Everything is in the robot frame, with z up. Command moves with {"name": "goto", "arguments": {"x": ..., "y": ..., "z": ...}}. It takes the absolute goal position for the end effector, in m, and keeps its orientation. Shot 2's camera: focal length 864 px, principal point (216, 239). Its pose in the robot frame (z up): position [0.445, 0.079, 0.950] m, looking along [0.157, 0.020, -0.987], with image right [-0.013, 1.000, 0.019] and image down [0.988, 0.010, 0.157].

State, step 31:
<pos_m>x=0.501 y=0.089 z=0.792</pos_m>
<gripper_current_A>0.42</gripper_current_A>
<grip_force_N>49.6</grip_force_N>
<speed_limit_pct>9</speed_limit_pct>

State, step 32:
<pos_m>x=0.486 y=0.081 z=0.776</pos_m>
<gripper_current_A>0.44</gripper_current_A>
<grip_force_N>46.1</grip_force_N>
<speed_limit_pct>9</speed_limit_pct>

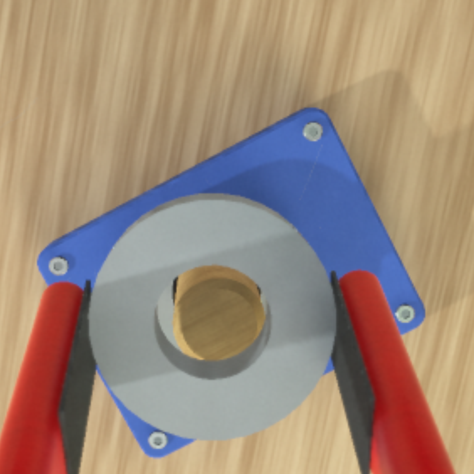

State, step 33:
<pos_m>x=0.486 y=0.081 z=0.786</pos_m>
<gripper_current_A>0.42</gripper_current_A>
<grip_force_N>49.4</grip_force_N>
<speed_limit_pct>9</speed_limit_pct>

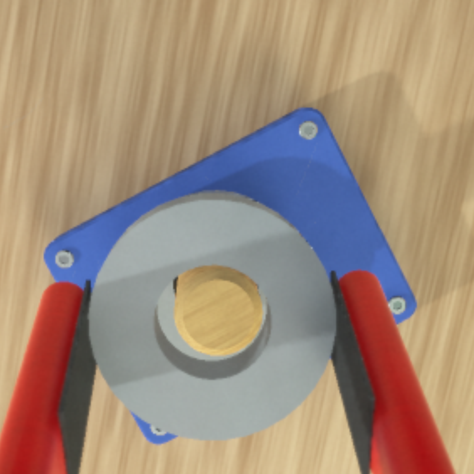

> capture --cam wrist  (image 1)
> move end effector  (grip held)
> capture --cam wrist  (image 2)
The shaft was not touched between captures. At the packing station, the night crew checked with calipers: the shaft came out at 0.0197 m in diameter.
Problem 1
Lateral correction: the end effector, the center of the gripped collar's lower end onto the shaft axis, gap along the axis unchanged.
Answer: {"name": "goto", "arguments": {"x": 0.492, "y": 0.083, "z": 0.786}}

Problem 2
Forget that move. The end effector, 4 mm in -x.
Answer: {"name": "goto", "arguments": {"x": 0.482, "y": 0.081, "z": 0.786}}
